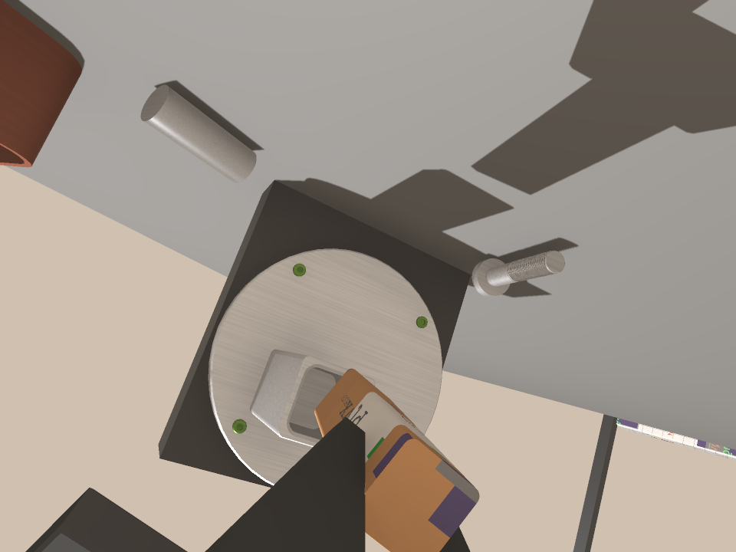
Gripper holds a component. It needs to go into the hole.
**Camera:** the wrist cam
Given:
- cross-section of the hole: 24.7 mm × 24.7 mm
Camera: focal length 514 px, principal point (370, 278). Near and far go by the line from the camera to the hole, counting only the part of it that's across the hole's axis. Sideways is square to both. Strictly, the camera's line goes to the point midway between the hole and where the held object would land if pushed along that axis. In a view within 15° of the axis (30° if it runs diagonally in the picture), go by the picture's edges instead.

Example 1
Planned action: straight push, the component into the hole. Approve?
Not yet. Swing the component's back end 10° up in the image and 9° away from the camera, pivoting on its tip. Roll it 19° counterclockwise, as seen from its back end. Move the component 3.2 mm down in the image and 2.6 mm toward the camera. Then guide it straight in.
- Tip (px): (353, 407)
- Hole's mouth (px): (328, 406)
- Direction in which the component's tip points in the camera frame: [-0.20, -0.01, 0.98]
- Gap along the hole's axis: 15.8 mm
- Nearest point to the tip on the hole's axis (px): (343, 413)
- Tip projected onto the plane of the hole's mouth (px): (338, 401)
